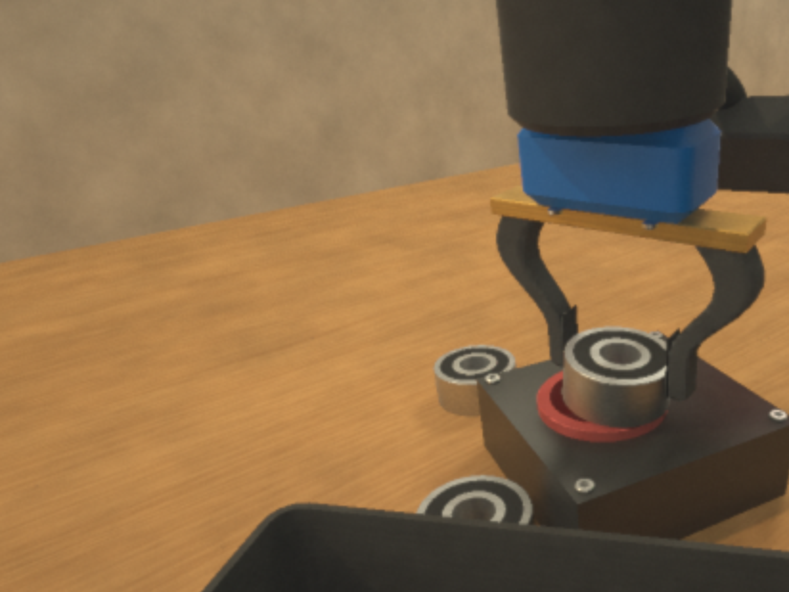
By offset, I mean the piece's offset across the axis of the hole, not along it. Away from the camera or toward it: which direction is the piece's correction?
Away from the camera.
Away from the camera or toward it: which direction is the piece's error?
Toward the camera.
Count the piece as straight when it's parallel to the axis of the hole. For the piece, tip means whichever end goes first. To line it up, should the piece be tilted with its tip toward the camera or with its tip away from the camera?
Tilt it 3° with its tip toward the camera.
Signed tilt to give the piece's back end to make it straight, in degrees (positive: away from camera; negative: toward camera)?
+3°
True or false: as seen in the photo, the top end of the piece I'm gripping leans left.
False
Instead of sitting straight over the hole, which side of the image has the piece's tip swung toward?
Left
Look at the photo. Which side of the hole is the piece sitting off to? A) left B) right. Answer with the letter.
B
